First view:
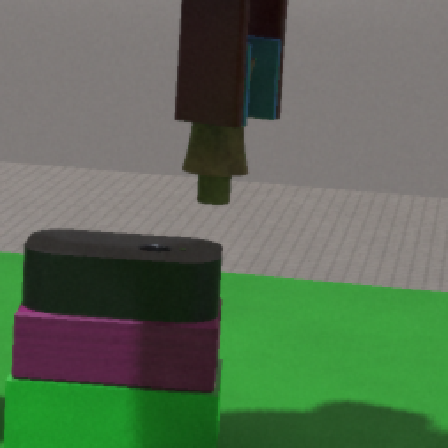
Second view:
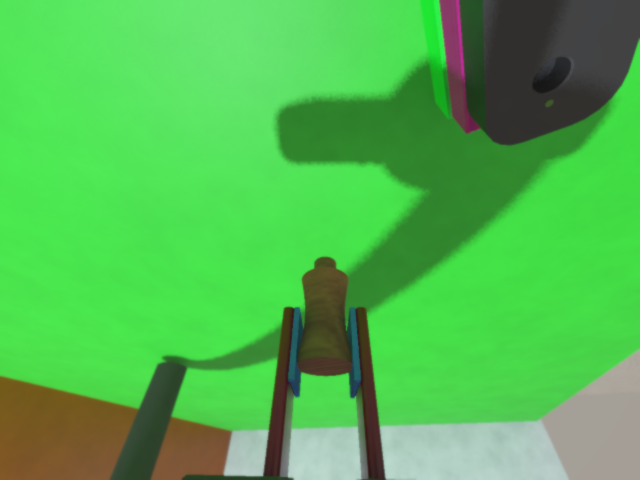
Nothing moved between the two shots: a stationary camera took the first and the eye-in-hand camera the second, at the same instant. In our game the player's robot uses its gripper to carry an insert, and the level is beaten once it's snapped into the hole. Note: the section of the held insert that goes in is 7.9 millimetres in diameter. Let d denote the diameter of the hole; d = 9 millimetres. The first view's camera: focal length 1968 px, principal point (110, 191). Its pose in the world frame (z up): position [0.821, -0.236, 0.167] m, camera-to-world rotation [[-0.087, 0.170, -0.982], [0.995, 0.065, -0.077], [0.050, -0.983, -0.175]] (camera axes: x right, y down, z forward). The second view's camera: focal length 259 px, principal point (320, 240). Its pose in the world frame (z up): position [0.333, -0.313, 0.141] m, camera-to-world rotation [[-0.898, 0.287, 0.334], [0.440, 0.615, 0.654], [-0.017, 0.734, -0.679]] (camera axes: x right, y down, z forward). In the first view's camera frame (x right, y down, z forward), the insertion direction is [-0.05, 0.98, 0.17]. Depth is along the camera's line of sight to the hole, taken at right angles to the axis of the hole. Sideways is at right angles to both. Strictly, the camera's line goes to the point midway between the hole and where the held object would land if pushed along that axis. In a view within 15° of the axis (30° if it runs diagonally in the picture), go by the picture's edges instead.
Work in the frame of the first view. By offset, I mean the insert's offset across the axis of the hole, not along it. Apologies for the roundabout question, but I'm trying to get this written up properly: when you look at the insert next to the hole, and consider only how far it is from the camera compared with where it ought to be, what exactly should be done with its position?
Move it farther from the camera
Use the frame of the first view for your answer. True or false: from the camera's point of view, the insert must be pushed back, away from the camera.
True
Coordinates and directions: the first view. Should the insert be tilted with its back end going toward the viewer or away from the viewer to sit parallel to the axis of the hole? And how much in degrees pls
0°
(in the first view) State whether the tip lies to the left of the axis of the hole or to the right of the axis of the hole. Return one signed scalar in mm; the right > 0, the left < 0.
14
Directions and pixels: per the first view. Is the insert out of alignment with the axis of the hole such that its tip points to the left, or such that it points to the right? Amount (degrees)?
0°
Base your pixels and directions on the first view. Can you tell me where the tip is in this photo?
(213, 202)
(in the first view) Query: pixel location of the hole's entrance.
(154, 248)
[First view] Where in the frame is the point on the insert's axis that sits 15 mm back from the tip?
(217, 139)
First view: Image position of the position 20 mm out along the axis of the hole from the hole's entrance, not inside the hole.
(158, 177)
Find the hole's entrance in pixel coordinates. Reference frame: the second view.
(552, 76)
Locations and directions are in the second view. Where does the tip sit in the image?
(325, 263)
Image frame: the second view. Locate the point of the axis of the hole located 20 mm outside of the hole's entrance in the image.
(604, 103)
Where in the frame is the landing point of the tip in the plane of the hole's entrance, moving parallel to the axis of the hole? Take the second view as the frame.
(325, 210)
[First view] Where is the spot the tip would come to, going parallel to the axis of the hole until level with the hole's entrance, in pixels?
(206, 318)
